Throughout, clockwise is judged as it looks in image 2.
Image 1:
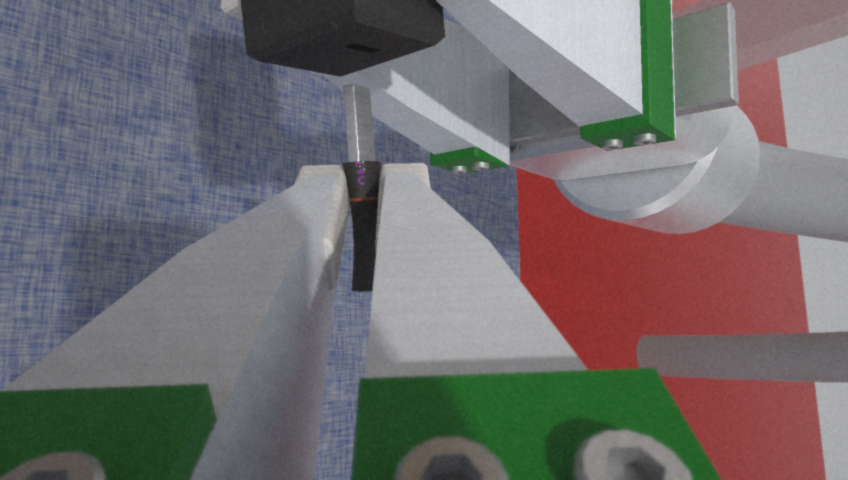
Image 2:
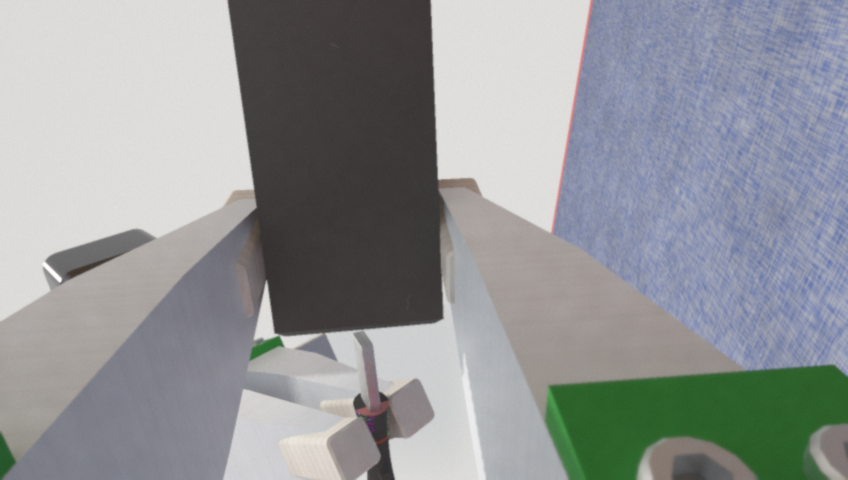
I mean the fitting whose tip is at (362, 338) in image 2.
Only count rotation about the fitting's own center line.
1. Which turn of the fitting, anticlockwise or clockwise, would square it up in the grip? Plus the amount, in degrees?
24.5 degrees anticlockwise
